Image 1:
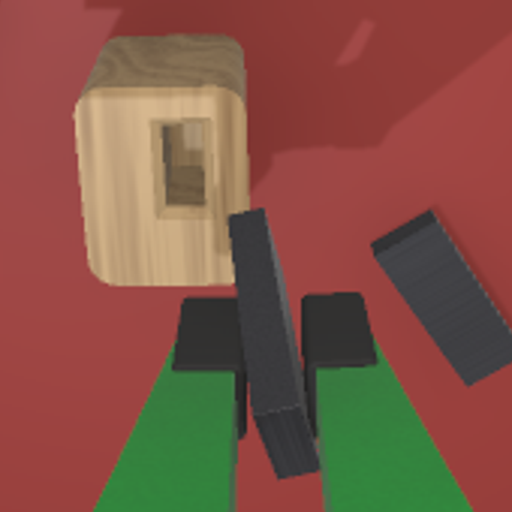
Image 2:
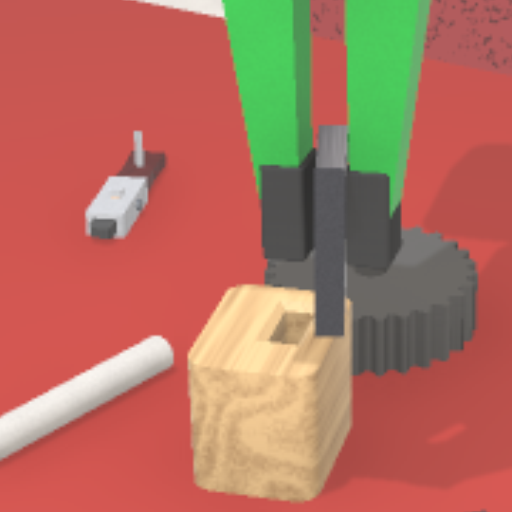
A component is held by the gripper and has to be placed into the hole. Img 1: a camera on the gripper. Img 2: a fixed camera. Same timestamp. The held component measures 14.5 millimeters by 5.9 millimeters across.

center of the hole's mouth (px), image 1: (183, 170)
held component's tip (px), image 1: (255, 244)
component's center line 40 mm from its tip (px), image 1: (286, 432)
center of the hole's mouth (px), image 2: (290, 322)
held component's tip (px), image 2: (330, 314)
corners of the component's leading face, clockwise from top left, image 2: (317, 292), (346, 292), (343, 337), (314, 336)
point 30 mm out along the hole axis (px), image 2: (287, 194)
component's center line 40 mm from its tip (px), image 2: (332, 155)
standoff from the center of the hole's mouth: 9 mm
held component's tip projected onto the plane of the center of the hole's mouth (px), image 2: (331, 350)
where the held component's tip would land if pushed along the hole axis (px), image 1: (254, 221)
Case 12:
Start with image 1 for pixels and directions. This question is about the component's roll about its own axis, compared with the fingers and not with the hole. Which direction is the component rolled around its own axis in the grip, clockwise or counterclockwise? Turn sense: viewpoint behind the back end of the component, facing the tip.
counterclockwise
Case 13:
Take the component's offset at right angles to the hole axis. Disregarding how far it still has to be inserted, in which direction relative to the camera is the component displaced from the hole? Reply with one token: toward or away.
away
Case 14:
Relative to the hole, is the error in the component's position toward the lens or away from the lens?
Away from the lens
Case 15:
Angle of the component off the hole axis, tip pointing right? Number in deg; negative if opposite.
-5
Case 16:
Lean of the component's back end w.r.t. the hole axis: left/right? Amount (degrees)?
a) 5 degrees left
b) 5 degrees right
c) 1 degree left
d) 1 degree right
b
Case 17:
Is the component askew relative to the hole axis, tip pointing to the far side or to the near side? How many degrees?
near side, 10 degrees
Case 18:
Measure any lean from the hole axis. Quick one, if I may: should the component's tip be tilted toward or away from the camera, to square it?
Away
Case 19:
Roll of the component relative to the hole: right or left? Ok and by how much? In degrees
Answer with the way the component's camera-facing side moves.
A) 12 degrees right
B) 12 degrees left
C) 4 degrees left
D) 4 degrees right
B
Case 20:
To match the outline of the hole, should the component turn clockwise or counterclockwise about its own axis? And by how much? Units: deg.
clockwise, 12 degrees
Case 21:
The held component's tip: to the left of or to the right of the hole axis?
right
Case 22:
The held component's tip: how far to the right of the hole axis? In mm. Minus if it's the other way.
12
